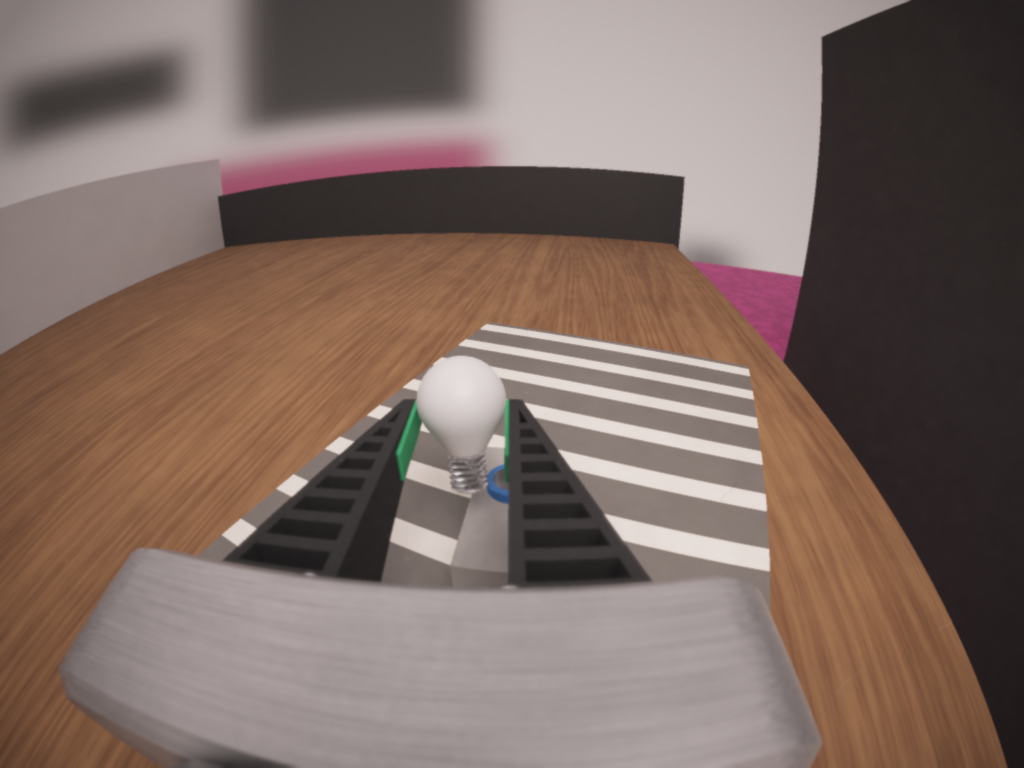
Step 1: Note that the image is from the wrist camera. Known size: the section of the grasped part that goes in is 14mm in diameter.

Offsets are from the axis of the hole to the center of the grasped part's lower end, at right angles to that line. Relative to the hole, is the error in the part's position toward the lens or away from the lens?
Toward the lens
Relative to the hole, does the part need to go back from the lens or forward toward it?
Back from the lens, 16.8 mm.
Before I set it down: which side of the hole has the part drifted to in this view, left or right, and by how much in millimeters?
Left, 16.4 millimeters
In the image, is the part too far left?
Yes
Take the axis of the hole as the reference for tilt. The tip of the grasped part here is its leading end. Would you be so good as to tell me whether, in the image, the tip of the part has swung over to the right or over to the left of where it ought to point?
It has swung 3° over to the right.
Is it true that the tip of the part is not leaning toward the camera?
No
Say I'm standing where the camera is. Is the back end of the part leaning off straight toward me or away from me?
Away
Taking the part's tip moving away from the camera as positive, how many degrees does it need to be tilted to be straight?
19°
